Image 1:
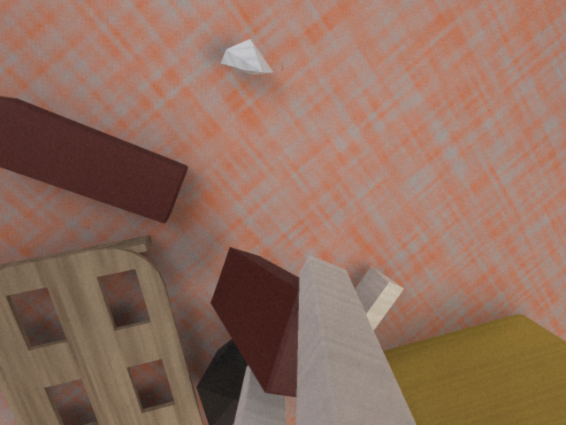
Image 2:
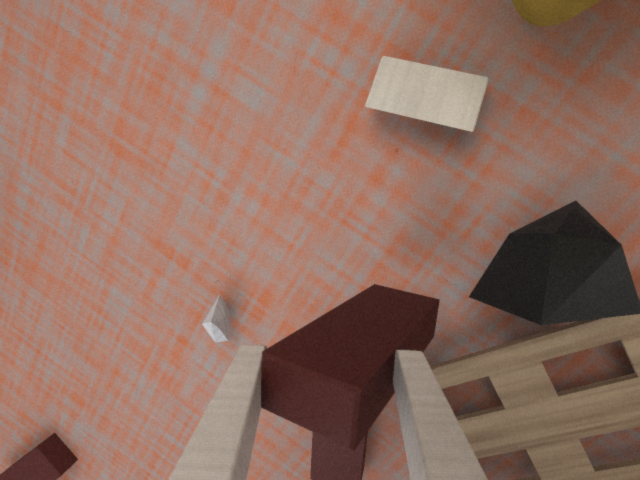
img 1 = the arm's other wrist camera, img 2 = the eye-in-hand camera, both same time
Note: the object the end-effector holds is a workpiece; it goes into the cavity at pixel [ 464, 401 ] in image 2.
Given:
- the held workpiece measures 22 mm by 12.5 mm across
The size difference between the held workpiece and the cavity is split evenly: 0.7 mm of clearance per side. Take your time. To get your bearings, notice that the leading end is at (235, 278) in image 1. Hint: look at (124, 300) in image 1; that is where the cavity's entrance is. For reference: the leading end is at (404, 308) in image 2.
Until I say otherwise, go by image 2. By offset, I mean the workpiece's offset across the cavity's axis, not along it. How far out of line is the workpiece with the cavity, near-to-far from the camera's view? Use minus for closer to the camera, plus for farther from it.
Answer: -38 mm
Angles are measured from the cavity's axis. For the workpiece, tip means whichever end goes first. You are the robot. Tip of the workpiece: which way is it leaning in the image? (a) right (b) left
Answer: a
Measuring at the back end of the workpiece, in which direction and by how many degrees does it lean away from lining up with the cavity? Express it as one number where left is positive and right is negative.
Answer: +13°
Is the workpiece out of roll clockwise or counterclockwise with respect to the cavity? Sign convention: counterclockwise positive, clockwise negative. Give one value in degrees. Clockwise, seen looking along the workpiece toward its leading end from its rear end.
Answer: -32
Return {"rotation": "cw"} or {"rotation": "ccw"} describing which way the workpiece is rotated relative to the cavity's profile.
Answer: {"rotation": "cw"}
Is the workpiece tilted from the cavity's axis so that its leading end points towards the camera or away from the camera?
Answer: Away
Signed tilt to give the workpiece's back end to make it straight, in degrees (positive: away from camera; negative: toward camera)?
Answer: +9°
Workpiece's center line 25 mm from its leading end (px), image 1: (254, 296)
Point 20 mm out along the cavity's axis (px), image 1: (108, 330)
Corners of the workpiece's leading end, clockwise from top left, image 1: (230, 248), (256, 256), (239, 307), (212, 301)
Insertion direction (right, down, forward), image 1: [-0.18, -0.24, 0.95]
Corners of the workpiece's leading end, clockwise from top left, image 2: (376, 286), (437, 300), (432, 333), (373, 316)
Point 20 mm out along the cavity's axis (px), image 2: (468, 443)
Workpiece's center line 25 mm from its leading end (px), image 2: (376, 333)
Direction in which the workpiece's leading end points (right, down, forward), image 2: [0.49, -0.12, 0.86]
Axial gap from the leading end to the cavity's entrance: 6 mm
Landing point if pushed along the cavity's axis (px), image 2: (405, 301)
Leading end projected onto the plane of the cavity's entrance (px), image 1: (234, 271)
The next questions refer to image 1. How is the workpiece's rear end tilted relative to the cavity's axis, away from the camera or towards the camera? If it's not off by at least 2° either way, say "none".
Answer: Towards
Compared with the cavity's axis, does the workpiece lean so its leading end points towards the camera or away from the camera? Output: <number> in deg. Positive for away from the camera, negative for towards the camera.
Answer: +13
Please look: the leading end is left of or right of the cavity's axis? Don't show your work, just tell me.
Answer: Right
